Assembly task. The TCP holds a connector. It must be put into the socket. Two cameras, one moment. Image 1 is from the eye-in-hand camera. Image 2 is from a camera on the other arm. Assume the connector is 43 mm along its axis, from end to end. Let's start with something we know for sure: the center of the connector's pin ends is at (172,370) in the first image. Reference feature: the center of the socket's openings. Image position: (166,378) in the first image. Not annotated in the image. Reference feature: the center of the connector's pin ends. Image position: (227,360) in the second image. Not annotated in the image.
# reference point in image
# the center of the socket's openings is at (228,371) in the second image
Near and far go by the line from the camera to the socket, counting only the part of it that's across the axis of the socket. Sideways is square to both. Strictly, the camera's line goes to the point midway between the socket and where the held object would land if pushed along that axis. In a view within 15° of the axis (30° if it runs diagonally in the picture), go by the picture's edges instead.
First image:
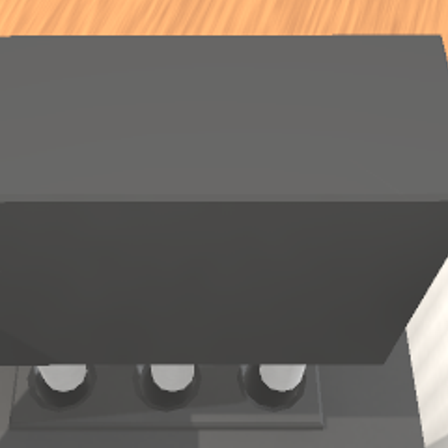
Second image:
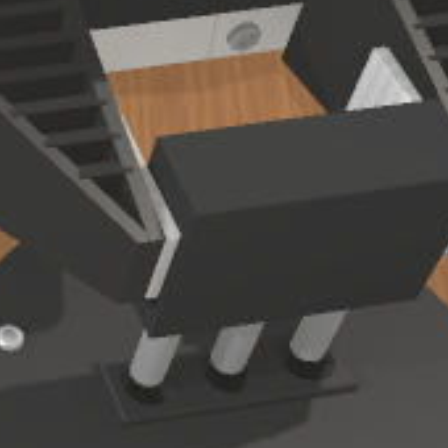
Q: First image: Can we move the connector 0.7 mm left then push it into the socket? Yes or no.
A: Yes. It's already straight, so go ahead.
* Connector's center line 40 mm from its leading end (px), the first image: (155,142)
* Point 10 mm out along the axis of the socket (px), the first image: (163,343)
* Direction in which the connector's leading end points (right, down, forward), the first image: [0.00, 0.50, 0.86]
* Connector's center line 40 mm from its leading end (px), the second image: (314,171)
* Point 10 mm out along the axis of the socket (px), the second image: (247,329)
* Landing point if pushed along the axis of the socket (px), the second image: (222,371)
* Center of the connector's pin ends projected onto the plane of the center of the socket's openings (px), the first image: (173,379)
